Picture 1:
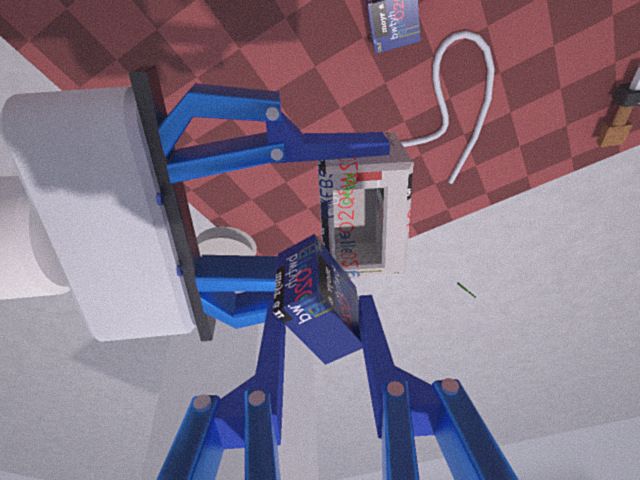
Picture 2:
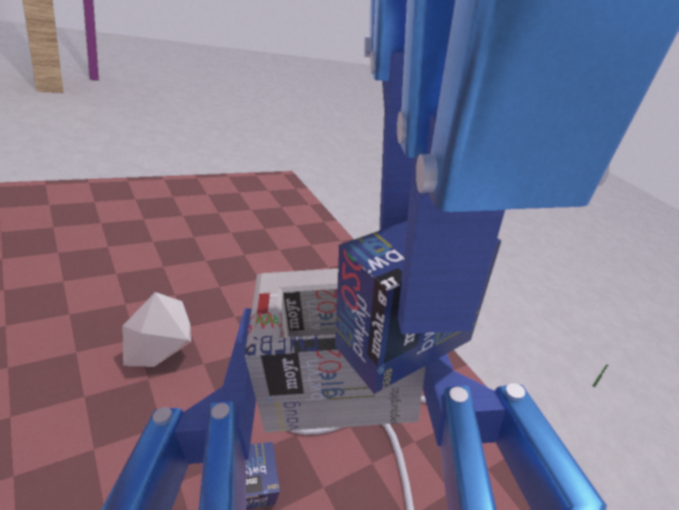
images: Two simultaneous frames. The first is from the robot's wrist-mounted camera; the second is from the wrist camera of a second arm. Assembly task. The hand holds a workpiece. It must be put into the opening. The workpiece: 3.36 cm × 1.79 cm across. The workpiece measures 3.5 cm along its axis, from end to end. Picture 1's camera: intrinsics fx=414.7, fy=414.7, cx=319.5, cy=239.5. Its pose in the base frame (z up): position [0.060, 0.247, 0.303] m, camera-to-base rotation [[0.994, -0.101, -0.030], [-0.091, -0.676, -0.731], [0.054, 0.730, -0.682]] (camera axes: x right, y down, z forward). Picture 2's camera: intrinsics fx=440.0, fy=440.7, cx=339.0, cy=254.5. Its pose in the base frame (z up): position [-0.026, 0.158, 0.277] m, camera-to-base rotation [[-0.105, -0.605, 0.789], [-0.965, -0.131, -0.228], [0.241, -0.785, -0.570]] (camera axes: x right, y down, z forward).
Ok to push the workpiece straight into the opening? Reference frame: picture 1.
Not yet. Tilt the workpiece's back end 4° towards the camera, pivoting on its leading end. Turn it 30° clockwise, as seen from its back end. Move the workpiece 18.8 mm right and 15.8 mm towards the camera. Then push it straight in.

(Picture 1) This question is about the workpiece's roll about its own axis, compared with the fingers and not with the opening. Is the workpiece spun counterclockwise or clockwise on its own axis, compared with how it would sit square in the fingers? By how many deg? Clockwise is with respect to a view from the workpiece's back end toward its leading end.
30° counterclockwise
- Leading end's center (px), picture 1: [318, 270]
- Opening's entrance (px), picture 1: [358, 230]
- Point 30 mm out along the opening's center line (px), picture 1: [368, 273]
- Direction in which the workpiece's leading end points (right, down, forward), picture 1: [-0.04, -0.57, 0.82]
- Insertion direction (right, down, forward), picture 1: [-0.03, -0.51, 0.86]
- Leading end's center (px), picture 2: [403, 344]
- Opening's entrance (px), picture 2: [338, 307]
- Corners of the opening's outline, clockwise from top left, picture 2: [282, 289], [391, 282], [400, 327], [278, 335]
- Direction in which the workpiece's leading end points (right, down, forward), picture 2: [-0.03, 0.80, 0.60]
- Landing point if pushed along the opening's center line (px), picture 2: [403, 347]
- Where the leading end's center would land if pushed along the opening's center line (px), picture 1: [318, 268]

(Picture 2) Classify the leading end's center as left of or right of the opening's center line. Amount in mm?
19.1 mm right

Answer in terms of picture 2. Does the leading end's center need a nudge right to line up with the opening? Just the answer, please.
No
